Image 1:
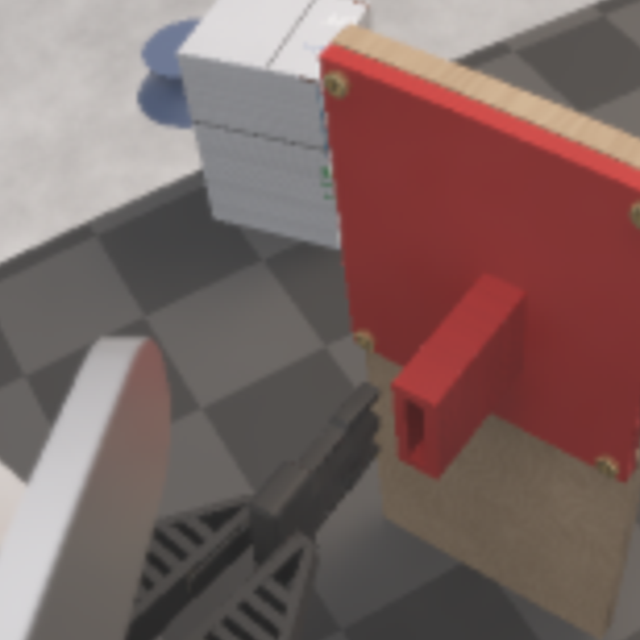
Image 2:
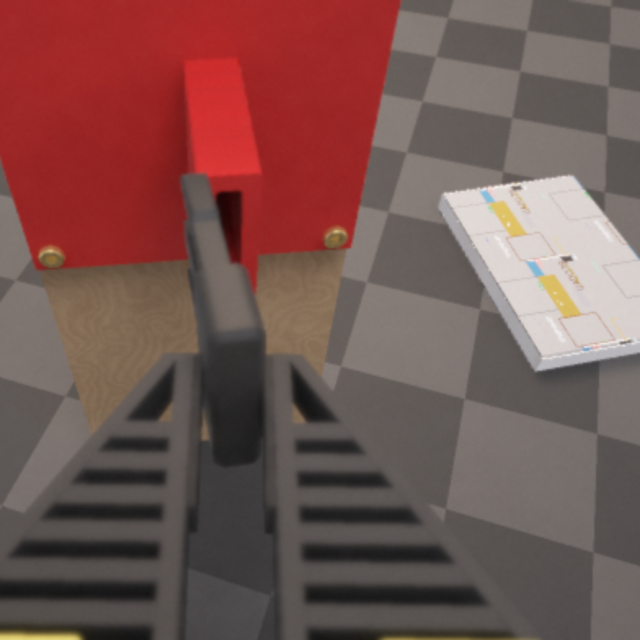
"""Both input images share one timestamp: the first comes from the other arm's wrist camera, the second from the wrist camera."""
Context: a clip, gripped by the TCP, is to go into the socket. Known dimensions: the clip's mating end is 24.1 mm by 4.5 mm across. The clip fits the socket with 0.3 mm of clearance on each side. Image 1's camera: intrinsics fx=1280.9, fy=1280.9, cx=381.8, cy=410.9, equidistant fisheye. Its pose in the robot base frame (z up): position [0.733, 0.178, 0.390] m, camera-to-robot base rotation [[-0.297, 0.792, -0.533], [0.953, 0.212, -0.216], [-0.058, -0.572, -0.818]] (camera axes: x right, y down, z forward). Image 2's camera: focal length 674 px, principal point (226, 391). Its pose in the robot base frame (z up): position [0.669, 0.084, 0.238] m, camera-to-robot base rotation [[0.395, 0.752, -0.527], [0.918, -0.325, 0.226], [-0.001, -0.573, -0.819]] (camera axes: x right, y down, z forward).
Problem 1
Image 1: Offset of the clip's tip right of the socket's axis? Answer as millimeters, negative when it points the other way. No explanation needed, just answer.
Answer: -9.9
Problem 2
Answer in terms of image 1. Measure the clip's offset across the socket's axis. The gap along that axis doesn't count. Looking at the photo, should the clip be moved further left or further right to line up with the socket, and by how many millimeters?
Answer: Further right, 9.9 mm
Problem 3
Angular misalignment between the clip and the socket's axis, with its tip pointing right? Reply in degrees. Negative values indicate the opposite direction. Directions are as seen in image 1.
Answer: -0.8
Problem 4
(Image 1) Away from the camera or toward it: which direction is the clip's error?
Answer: Toward the camera.
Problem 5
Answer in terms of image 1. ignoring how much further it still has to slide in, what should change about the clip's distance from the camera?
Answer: make it farther
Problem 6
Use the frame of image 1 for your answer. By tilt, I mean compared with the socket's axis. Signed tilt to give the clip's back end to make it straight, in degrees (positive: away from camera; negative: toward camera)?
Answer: +7.6°
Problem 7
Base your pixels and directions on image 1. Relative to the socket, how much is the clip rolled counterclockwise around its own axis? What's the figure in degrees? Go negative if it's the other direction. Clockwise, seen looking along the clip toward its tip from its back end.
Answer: 0.0
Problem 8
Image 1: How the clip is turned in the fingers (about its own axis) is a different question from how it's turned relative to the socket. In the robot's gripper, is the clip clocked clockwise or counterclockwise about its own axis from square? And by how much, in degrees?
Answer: Counterclockwise, 1.0°
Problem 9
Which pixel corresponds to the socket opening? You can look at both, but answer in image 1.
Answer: (415, 433)
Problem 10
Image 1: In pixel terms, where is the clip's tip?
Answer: (372, 417)
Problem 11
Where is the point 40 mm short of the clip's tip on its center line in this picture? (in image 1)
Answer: (270, 543)
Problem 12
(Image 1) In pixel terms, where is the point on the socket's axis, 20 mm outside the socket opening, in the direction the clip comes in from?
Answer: (365, 496)
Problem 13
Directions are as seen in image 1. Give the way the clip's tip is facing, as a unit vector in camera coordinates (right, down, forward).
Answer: [0.52, -0.65, 0.56]
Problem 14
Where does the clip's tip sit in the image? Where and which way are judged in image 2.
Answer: (196, 229)
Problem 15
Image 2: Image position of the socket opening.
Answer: (229, 242)
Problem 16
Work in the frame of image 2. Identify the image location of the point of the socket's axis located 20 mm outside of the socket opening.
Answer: (240, 319)
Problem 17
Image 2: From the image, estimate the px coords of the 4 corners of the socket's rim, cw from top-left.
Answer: (215, 191), (242, 189), (240, 285), (217, 287)
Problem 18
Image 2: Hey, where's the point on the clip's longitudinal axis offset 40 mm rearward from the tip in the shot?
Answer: (235, 397)
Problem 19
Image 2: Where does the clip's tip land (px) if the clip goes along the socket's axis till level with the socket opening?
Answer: (193, 203)
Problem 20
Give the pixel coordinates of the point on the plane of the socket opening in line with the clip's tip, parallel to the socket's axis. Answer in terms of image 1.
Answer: (390, 395)
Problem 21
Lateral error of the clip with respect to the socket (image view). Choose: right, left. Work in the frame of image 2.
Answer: Left
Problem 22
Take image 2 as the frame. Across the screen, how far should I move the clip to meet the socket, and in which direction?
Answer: 5.6 mm to the right
